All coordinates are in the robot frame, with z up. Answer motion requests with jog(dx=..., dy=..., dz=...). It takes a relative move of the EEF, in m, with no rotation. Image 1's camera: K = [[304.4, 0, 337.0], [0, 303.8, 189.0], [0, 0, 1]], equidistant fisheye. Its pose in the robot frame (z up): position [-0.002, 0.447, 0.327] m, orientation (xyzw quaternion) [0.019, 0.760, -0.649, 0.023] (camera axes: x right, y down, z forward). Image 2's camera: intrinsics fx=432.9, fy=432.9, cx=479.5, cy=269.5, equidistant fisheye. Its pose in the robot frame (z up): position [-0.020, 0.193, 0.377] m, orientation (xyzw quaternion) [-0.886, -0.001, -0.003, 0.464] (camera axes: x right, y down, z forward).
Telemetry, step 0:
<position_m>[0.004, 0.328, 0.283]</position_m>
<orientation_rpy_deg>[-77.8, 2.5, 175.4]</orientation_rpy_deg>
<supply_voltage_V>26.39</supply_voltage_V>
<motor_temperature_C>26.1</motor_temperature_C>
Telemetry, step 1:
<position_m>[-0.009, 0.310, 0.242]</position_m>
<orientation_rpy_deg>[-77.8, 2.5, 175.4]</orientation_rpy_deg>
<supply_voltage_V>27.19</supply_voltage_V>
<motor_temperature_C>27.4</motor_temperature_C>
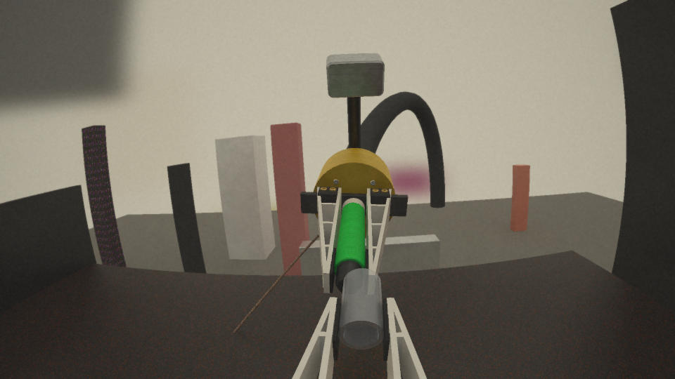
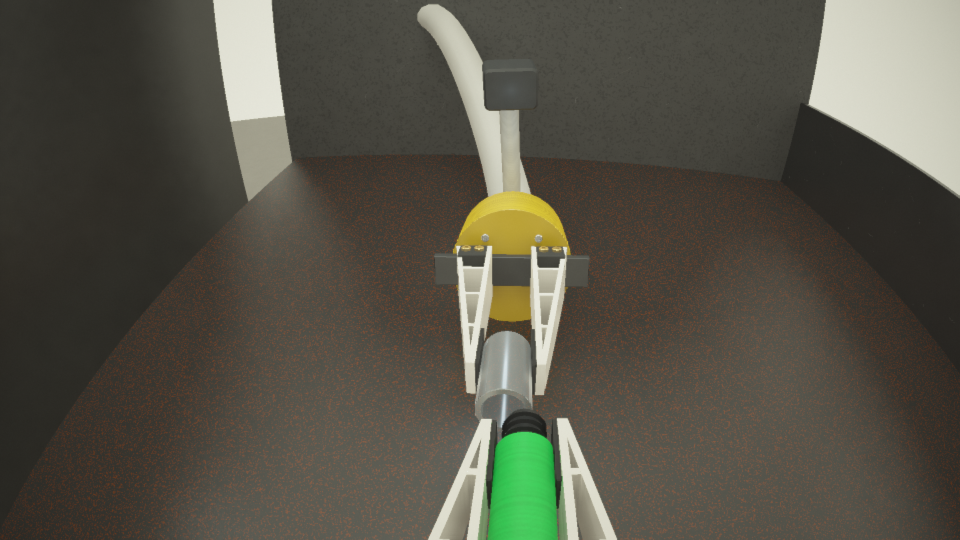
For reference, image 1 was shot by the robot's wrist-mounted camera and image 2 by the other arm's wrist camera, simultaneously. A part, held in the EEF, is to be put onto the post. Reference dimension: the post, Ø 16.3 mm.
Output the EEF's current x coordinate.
-0.009
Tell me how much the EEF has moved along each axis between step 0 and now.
[-0.013, -0.018, -0.041]
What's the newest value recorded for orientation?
[-77.8, 2.5, 175.4]
